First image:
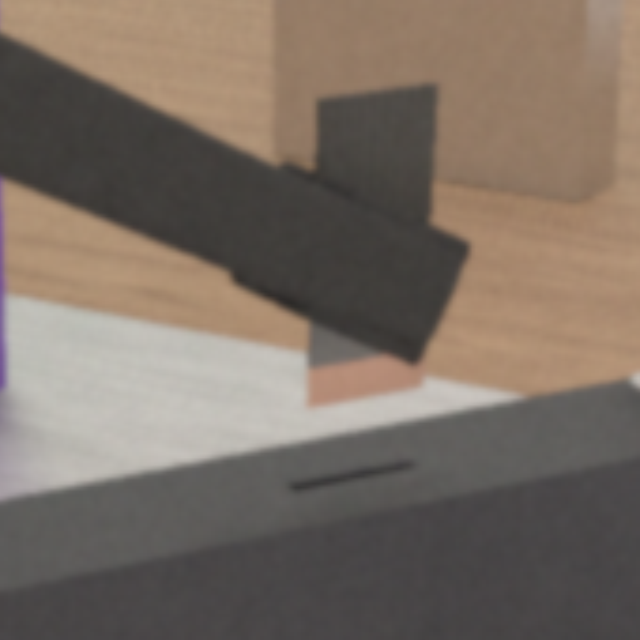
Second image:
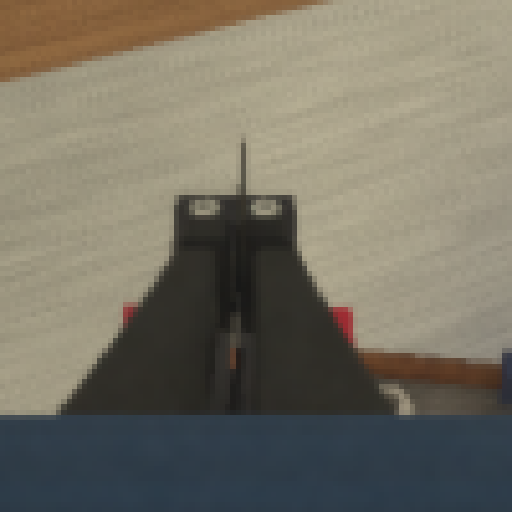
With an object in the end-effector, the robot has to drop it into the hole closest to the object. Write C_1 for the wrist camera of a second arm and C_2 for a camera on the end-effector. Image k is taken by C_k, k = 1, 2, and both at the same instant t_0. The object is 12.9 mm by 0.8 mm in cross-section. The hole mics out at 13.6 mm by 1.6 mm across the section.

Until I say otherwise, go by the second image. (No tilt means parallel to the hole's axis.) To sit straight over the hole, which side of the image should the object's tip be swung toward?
Right
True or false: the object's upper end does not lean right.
false
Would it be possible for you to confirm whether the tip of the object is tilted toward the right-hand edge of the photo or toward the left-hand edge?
It is tilted toward the left-hand edge.
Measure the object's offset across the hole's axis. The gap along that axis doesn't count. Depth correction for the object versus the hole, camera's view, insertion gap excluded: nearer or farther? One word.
nearer
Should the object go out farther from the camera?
No
